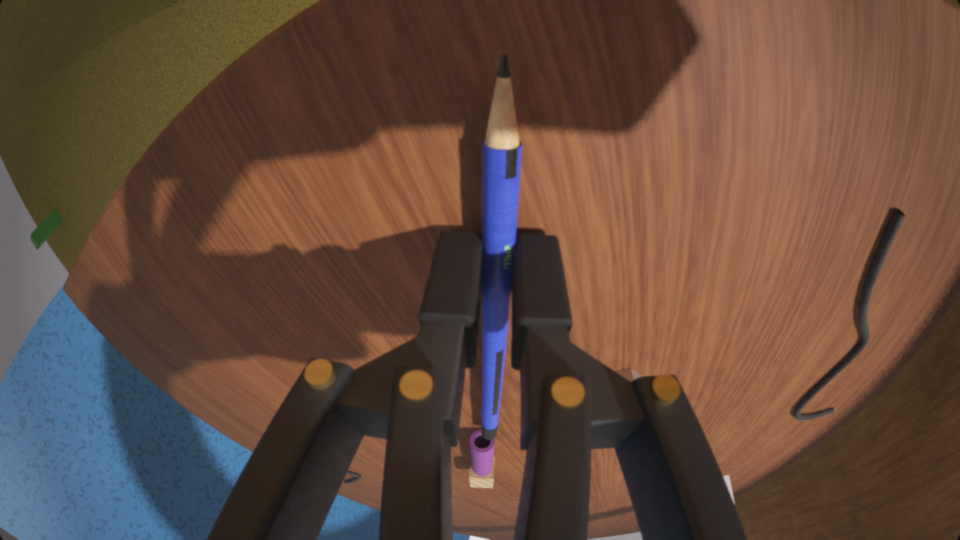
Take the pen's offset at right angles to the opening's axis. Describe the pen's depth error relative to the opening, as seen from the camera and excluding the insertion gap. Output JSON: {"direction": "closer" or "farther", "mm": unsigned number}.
{"direction": "farther", "mm": 2.2}
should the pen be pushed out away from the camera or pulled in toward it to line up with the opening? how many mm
pulled in toward the camera, 2.2 mm
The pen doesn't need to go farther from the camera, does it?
No, it doesn't.
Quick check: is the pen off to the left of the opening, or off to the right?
It's off to the right.
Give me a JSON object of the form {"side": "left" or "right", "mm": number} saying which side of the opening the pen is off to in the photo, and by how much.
{"side": "right", "mm": 3.1}
